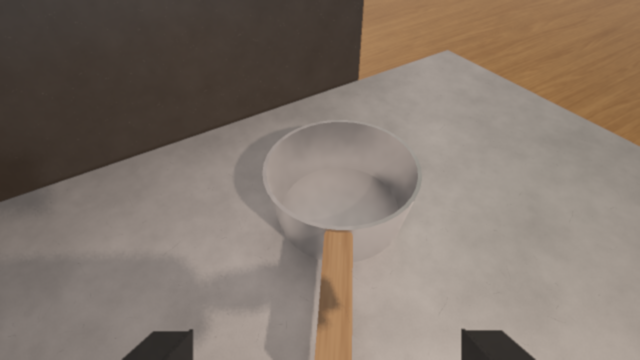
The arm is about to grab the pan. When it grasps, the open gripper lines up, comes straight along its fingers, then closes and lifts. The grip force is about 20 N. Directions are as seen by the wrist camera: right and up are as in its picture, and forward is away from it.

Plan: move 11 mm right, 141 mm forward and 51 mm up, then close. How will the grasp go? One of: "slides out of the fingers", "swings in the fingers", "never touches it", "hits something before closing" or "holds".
never touches it
